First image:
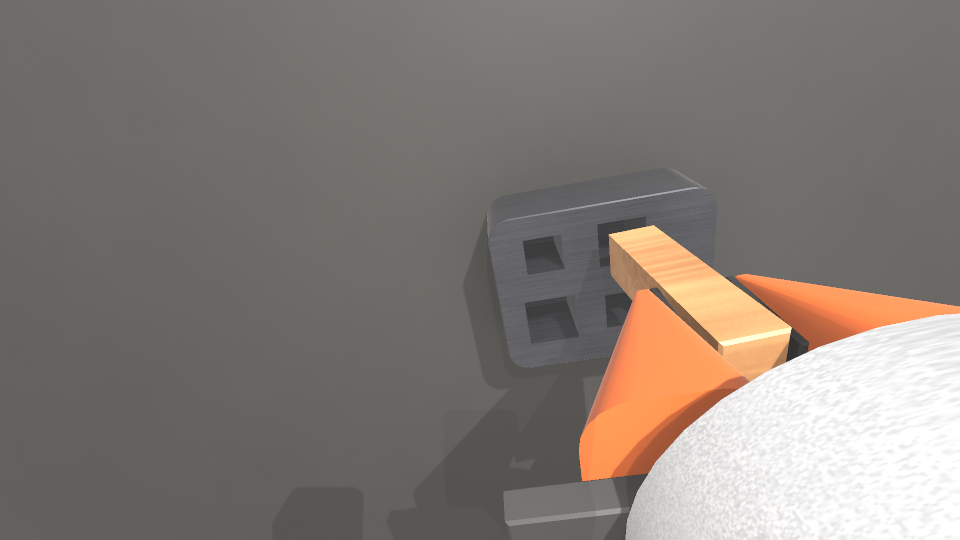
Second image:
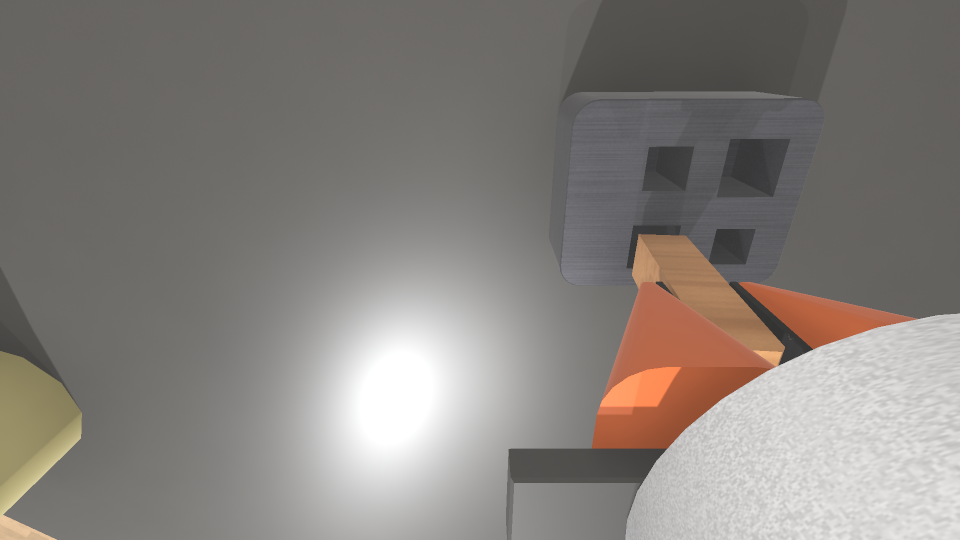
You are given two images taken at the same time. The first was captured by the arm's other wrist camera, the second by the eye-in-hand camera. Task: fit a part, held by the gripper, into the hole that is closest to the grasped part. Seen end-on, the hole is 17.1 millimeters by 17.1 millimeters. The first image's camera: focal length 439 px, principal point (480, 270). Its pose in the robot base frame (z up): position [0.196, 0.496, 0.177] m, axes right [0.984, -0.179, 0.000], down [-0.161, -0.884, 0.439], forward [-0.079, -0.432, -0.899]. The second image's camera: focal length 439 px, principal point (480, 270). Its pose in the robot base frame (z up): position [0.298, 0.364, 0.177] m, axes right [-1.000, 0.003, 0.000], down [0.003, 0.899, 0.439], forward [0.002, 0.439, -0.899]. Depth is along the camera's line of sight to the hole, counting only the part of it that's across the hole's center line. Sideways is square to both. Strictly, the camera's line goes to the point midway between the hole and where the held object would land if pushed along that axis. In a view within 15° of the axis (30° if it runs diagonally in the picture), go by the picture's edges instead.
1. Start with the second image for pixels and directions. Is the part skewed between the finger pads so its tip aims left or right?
Right

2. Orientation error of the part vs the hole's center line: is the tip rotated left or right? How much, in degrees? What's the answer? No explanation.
Right, 4°

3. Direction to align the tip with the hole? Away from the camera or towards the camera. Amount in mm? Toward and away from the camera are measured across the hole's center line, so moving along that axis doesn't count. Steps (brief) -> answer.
The second image: tip at (657, 255), hole at (653, 247)
The first image: tip at (630, 249), hole at (622, 242)
Let g be the gap along the axis, d the offset away from the second image's camera, and s the offset to the right in the second image
s ≈ -0.6 mm
In the second image it looks 3.0 mm out along the axis: 0.52 g + 0.86 d = 3.0
In the first image it looks 3.8 mm out along the axis: 0.48 g - 0.85 d + 0.22 s = 3.8
Solving: g = 6.9 mm, d = -0.7 mm
Final answer: Away, 0.7 mm

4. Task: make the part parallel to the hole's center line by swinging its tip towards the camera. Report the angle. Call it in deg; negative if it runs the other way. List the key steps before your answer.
If it were straight, the part would be seen about 32° from end-on
It's seen about 28° from end-on
Its back end leans 32 - 28 = 4° towards the camera, so its tip points away from the camera
Final answer: 4

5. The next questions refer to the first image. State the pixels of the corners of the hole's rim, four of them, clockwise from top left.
(597, 224), (645, 216), (646, 259), (600, 267)

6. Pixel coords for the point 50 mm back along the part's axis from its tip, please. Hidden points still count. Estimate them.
(713, 327)

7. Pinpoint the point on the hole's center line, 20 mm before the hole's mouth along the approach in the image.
(640, 266)

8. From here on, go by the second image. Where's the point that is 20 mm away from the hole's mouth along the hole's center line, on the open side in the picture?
(675, 271)

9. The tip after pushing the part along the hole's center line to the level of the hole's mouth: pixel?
(650, 247)

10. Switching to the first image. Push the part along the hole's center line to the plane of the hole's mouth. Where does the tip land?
(624, 242)

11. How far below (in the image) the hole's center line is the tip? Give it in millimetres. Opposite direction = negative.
-0.1

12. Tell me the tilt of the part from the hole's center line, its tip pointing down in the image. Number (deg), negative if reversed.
1
